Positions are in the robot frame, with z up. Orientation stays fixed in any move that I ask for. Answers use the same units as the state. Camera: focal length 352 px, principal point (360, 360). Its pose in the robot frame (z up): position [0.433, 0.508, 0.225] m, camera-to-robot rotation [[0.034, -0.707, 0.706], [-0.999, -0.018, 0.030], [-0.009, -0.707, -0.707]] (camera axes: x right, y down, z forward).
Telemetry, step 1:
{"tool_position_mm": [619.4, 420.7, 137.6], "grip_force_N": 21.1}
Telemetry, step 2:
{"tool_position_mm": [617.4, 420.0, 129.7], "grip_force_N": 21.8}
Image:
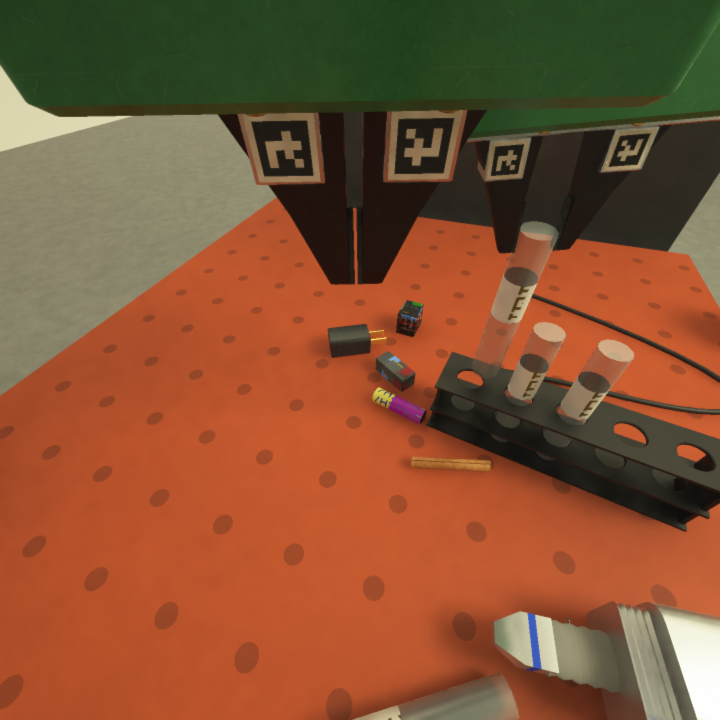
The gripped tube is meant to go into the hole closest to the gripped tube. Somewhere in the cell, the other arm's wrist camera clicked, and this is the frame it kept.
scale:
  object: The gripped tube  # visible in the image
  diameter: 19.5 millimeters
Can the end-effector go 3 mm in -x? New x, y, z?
[614.4, 420.0, 129.7]
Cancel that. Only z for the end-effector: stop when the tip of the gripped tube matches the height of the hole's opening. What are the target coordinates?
[617.4, 420.0, 117.3]
